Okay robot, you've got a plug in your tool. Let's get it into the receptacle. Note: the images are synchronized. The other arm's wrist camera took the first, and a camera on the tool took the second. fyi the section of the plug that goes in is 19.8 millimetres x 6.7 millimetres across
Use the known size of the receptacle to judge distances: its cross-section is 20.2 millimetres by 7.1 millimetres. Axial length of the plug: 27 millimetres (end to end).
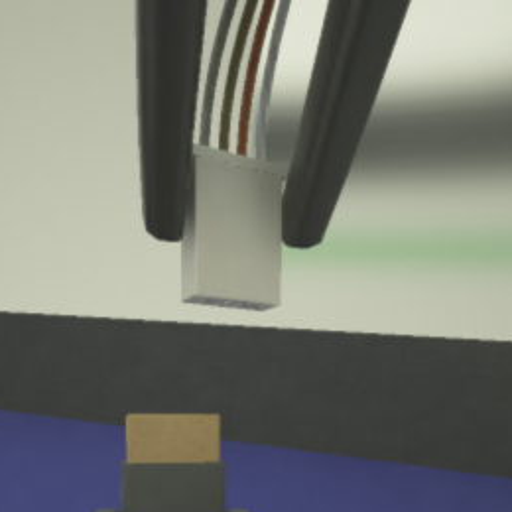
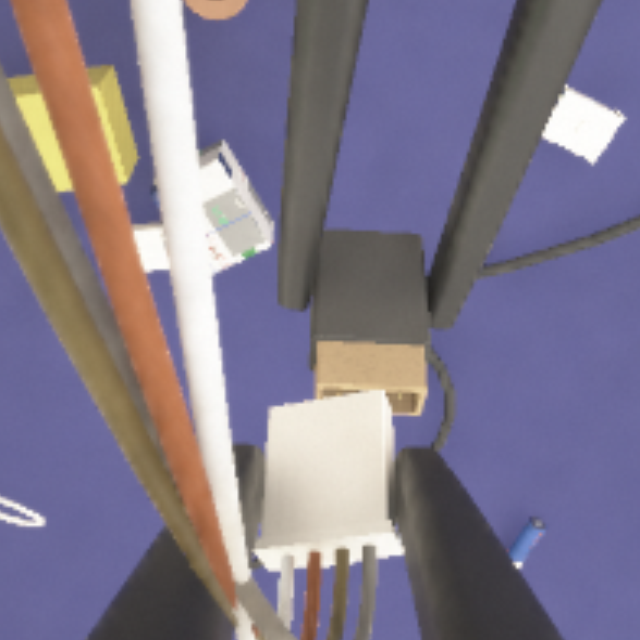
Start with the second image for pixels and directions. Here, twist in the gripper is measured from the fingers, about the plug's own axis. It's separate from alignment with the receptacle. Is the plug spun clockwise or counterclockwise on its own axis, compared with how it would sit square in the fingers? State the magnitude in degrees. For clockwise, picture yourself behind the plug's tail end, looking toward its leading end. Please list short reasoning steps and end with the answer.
Across its leading end, its midline runs from (274, 417) to (388, 399)
Square in the fingers, that would run from (271, 407) to (389, 409)
So it's rolled about 17° counterclockwise
So: Counterclockwise, 17 deg
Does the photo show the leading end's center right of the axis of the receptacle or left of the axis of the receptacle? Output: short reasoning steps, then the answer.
Leading end at (330, 408), receptacle at (370, 400)
Gap along the axis ≈ 21.6 mm
Pushed straight in, it lands at (332, 314)
Its miss has a component of 37.5 px left
Scale that way ≈ 5.12 px/mm
Offset = 37.5 / 5.12 = 7.3 mm
So: Left
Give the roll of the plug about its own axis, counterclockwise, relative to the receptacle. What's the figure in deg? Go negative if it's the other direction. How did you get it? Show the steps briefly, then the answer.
Across its leading end, its midline runs from (274, 417) to (388, 399)
Matched to the receptacle, that would run from (271, 406) to (389, 411)
So it's rolled about 20° counterclockwise
So: +20
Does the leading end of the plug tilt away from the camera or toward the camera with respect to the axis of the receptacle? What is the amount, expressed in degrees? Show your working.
Leading end at (330, 408)
20 mm back along its center line: (329, 513)
If it were straight, that would be at (329, 513)
The difference has a component of 0.0 px away from the camera
At about 3.23 px/mm, that's 0.0 / 3.23 = 0.0 mm
Its tail end leans asin(0.0 / 20) = 0° that way
So: 0 deg
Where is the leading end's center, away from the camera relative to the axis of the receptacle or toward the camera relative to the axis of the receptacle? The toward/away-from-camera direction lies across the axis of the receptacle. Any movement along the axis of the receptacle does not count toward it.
Toward
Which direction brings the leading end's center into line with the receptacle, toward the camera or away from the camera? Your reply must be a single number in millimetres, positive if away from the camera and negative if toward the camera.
+26.6
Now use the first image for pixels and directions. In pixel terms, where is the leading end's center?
(231, 304)
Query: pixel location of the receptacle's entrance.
(171, 414)
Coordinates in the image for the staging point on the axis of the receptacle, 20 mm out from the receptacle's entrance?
(171, 333)
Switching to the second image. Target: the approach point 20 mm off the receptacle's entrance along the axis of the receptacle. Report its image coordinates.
(371, 483)
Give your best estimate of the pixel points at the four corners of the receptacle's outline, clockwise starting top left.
(322, 388), (420, 392), (416, 412), (320, 408)
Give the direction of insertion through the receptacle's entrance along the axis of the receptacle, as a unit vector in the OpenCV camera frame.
[0.01, -0.79, 0.62]
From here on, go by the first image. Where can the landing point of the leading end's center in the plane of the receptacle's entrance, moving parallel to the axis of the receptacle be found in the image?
(231, 413)
